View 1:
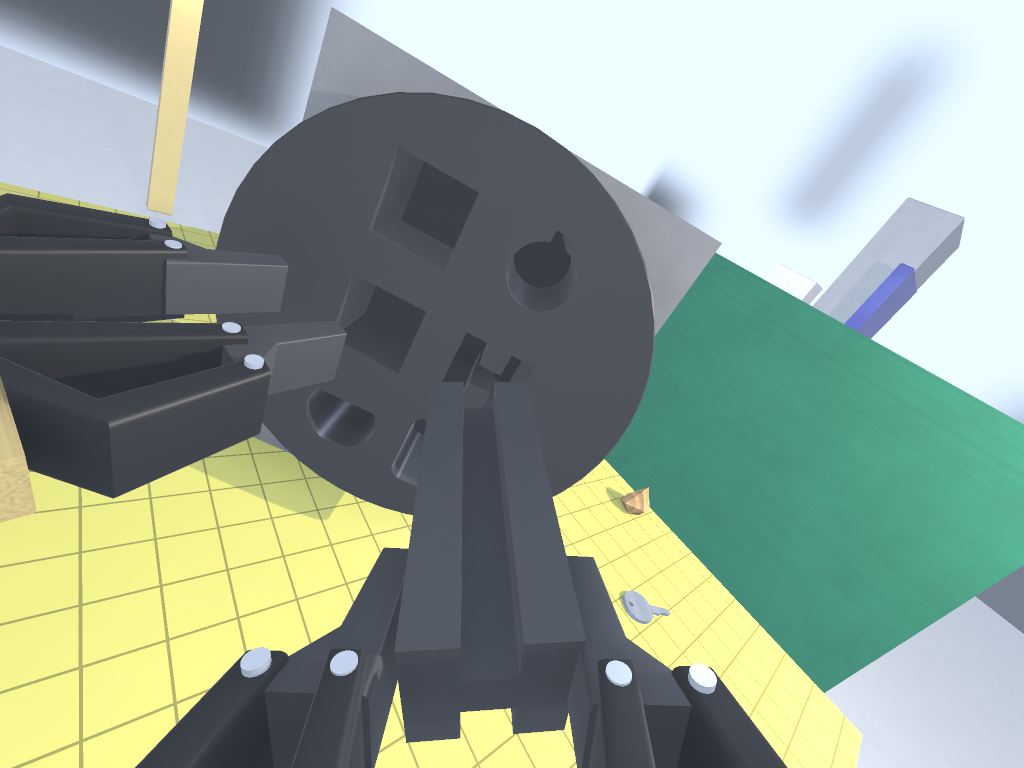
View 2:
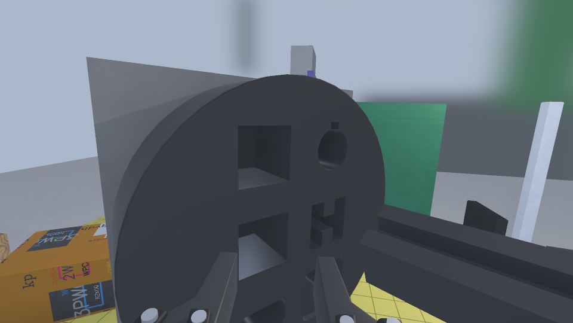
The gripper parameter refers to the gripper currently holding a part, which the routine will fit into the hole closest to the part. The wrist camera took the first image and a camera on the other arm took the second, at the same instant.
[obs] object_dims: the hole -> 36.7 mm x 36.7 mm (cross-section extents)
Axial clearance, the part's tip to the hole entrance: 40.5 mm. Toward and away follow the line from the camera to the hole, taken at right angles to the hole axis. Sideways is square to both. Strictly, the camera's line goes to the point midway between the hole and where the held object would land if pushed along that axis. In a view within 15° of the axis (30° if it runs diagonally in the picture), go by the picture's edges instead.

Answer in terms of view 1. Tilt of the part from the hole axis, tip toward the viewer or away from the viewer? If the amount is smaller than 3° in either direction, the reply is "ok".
ok

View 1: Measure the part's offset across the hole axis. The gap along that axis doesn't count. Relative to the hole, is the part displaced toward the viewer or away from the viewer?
Toward the viewer

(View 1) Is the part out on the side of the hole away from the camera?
No

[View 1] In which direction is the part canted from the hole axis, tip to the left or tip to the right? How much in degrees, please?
left, 10.1°

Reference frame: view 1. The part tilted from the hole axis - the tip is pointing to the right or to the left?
left

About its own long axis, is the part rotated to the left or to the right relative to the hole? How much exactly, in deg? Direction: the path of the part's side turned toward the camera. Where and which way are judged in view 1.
left, 24.4°

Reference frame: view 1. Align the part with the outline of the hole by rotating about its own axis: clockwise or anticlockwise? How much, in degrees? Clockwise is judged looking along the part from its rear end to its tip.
clockwise, 24.4°
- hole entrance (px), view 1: (484, 380)
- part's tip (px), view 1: (478, 420)
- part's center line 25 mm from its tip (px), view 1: (479, 460)
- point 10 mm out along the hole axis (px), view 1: (481, 389)
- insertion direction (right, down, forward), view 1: [0.07, -0.43, 0.90]
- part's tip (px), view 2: (375, 242)
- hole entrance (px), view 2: (328, 223)
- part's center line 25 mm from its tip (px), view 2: (416, 258)
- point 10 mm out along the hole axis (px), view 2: (338, 227)
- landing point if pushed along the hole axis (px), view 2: (330, 219)
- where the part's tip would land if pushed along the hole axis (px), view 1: (489, 378)

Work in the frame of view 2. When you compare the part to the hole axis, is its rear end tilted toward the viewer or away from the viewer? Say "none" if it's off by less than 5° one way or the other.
away

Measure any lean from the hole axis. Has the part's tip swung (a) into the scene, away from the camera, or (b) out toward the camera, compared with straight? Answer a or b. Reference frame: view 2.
b
